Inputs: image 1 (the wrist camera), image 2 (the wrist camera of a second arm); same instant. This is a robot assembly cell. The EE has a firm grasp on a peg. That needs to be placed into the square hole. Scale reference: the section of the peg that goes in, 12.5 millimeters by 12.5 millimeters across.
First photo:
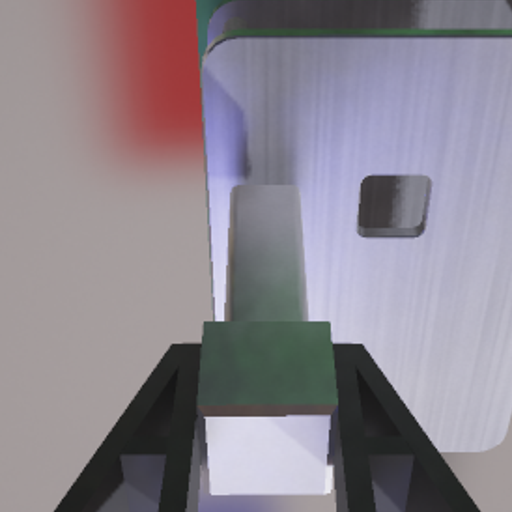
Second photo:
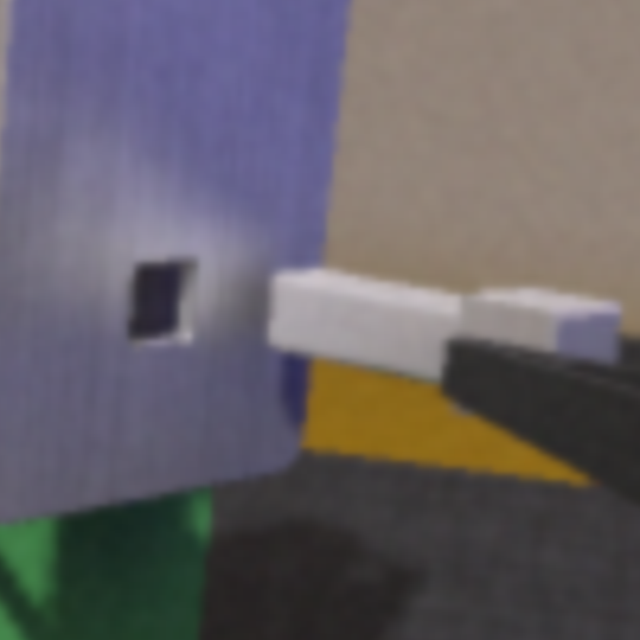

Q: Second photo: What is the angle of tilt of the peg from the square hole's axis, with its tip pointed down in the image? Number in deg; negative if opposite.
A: 3
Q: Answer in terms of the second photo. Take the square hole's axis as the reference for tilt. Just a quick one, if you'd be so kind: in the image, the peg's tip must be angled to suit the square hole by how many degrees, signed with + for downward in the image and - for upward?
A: -3°
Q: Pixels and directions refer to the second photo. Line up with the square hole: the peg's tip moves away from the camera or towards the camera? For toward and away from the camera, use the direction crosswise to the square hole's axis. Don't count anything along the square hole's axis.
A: Towards
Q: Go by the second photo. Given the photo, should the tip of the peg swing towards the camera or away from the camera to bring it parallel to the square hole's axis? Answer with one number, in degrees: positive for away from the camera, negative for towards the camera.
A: -1
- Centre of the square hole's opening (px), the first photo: (393, 207)
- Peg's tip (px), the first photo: (265, 214)
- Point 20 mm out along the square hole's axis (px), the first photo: (407, 265)
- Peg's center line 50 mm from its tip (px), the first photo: (267, 414)
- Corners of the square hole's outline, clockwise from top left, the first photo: (361, 175), (432, 175), (423, 236), (356, 236)
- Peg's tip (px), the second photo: (297, 308)
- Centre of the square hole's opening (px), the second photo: (164, 302)
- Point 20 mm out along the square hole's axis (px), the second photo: (257, 329)
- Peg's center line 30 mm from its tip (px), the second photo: (439, 337)
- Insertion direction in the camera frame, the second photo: [-0.81, -0.20, 0.55]
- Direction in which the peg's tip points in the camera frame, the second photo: [-0.81, -0.15, 0.56]
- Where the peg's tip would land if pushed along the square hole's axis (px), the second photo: (274, 302)
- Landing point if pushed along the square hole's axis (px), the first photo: (265, 200)
